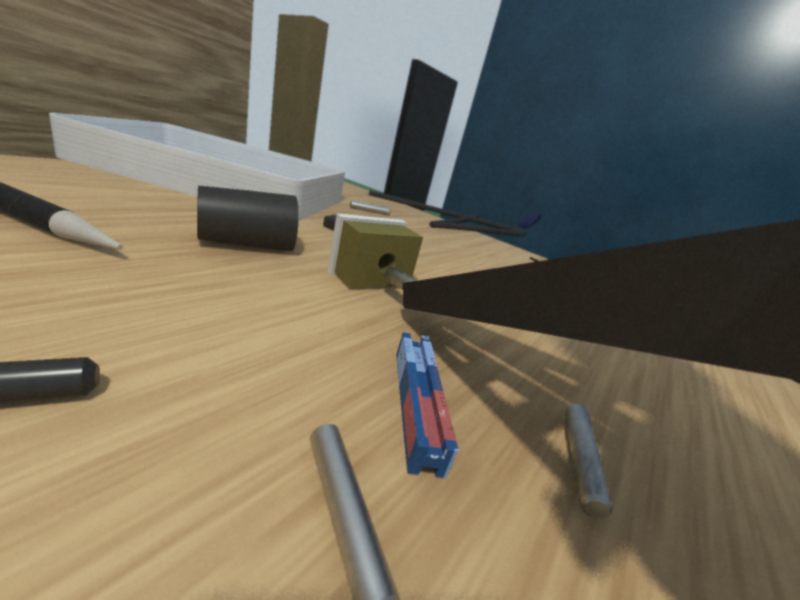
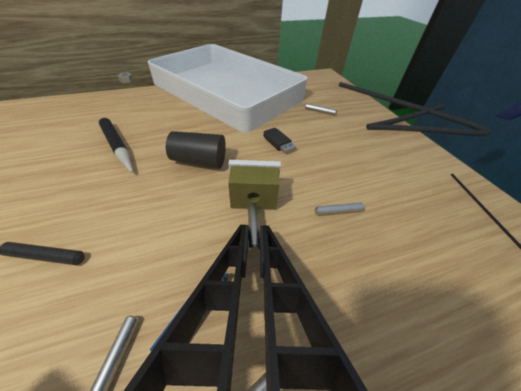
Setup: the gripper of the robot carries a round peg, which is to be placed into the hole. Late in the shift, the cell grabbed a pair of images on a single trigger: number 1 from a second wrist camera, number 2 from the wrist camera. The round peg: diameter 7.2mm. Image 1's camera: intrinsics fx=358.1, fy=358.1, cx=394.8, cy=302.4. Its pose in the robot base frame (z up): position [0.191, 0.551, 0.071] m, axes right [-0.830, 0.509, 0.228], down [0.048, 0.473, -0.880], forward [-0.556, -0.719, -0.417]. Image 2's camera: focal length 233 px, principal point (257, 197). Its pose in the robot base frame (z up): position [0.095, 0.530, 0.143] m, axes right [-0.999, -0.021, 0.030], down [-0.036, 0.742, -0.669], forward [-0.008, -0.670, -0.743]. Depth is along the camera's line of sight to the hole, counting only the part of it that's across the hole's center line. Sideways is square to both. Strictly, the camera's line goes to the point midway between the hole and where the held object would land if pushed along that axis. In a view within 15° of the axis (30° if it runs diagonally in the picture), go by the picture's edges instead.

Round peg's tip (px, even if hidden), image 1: (389, 273)
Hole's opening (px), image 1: (387, 262)
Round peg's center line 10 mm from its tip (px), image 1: (401, 280)
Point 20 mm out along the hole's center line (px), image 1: (409, 280)
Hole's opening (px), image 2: (253, 197)
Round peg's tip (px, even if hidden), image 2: (252, 204)
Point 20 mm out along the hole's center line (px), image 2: (252, 219)
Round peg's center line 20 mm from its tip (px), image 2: (253, 225)
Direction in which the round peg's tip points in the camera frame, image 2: [-0.05, -0.69, 0.73]
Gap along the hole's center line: 4 mm
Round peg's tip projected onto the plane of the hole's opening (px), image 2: (252, 200)
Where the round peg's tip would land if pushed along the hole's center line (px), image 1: (384, 269)
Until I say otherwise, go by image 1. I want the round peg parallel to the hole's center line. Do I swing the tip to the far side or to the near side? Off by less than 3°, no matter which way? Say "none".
none
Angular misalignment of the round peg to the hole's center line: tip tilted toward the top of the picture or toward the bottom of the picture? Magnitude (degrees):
6° down
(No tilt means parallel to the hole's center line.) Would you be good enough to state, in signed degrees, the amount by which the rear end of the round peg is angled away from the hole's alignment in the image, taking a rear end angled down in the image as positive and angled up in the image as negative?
-6°
